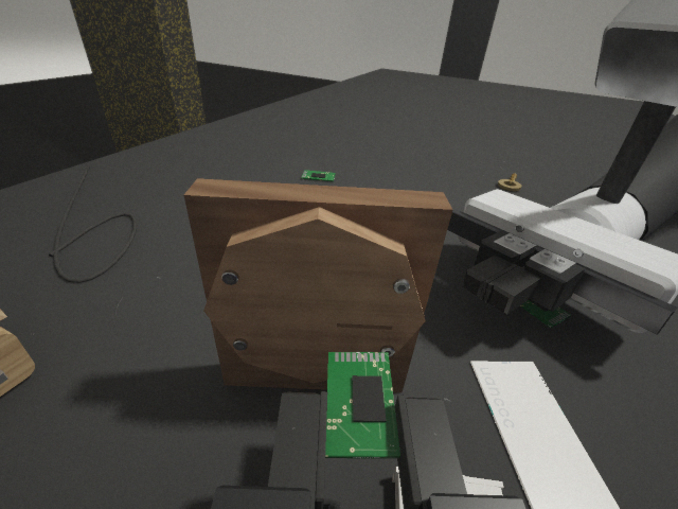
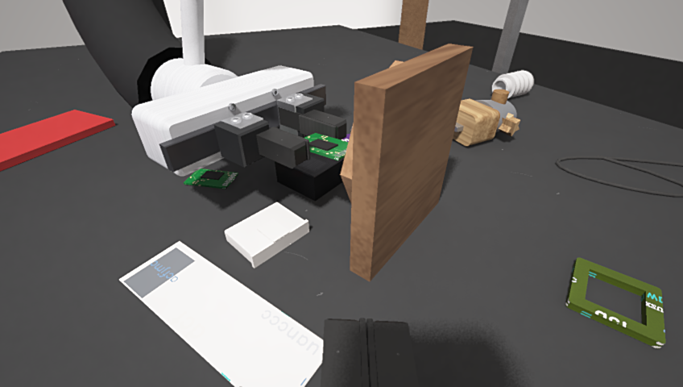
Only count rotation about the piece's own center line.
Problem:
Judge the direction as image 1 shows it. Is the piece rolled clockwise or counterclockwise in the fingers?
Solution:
Counterclockwise
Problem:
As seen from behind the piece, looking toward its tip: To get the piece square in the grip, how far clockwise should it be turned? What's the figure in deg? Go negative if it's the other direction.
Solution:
3.9
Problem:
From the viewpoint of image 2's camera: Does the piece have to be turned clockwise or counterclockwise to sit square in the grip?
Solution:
Counterclockwise
